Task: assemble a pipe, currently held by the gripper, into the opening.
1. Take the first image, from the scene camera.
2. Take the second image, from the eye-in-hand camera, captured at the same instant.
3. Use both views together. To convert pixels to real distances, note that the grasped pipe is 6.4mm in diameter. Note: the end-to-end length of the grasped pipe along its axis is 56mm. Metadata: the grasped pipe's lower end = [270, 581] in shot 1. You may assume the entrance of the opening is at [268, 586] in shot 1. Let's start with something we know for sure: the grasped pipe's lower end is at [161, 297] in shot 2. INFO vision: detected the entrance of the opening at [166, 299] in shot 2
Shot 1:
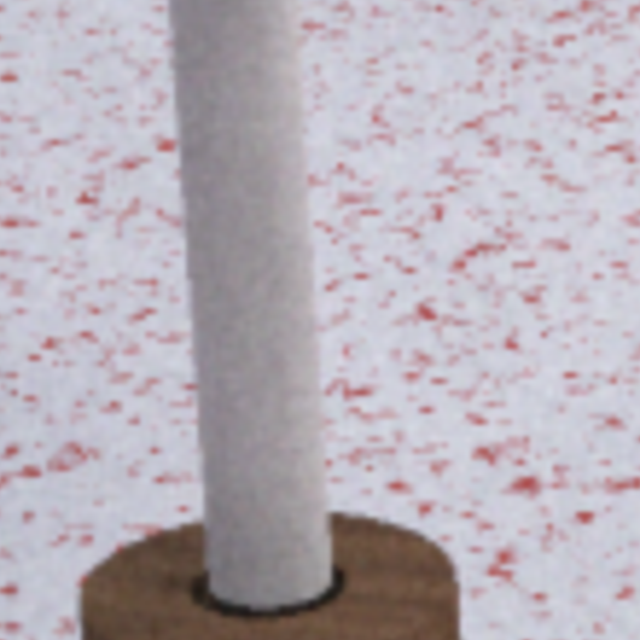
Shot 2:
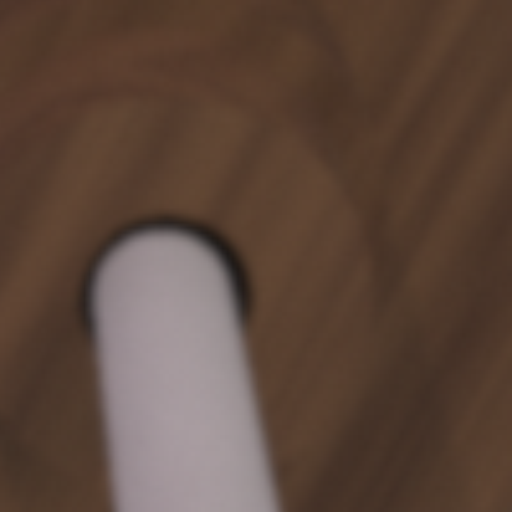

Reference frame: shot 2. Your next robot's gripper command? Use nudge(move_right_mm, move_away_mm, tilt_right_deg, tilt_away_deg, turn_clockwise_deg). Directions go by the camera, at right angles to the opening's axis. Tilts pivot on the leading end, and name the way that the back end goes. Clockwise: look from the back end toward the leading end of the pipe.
nudge(0.2, 0.2, 0, 0, 0)
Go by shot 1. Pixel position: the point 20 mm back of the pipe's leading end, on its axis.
[247, 220]
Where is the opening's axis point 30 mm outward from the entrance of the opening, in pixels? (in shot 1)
[231, 35]
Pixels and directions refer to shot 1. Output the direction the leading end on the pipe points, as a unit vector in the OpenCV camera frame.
[0.03, 0.92, 0.38]
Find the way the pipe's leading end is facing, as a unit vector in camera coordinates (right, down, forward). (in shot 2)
[0.00, -0.18, 0.98]
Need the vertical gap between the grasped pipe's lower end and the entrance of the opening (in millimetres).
0.2 mm
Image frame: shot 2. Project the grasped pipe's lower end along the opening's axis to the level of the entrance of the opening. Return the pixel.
[161, 296]
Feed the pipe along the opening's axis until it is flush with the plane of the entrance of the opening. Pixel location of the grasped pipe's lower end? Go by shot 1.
[271, 584]
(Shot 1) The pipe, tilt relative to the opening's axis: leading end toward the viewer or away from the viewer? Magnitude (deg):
0 degrees
